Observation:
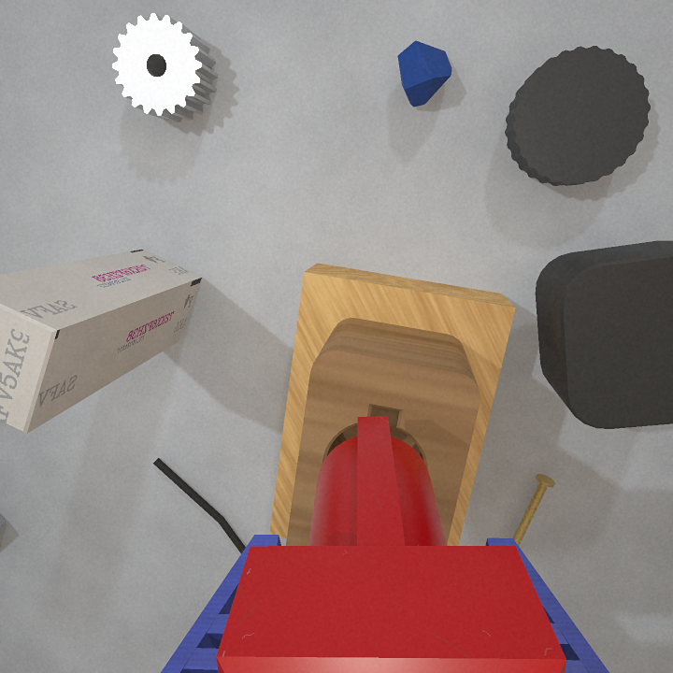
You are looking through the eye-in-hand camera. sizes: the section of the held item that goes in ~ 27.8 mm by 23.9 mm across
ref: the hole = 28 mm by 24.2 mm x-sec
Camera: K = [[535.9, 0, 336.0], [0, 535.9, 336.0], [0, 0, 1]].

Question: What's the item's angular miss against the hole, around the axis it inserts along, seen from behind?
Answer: 10 degrees counterclockwise

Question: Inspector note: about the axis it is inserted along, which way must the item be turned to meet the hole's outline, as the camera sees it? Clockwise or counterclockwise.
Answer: clockwise

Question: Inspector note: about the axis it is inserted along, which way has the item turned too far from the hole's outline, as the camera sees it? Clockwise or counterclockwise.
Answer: counterclockwise

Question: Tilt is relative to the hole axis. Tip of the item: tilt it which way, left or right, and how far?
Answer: 5° to the right

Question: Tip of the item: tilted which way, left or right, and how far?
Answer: 5° to the left

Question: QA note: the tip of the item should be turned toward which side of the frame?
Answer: Right

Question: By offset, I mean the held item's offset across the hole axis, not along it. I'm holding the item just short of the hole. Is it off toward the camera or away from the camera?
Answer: It's off toward the camera.

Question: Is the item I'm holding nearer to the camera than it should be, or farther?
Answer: It's nearer than it should be.
